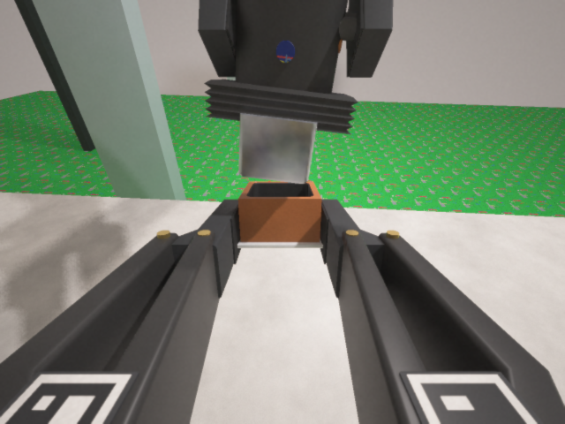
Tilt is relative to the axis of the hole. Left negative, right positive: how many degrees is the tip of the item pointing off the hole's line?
-6°

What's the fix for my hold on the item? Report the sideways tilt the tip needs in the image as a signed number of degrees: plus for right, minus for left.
6°

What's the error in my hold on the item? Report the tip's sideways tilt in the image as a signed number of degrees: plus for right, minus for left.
-6°

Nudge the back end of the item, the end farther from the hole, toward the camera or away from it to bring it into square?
Away from it

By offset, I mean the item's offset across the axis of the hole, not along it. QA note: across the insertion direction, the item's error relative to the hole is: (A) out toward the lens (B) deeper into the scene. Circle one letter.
A

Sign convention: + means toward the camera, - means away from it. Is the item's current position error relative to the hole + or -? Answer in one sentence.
The error is +.

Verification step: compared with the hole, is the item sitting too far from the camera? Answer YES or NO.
NO

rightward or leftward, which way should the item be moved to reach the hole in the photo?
rightward

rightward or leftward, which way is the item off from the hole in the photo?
leftward
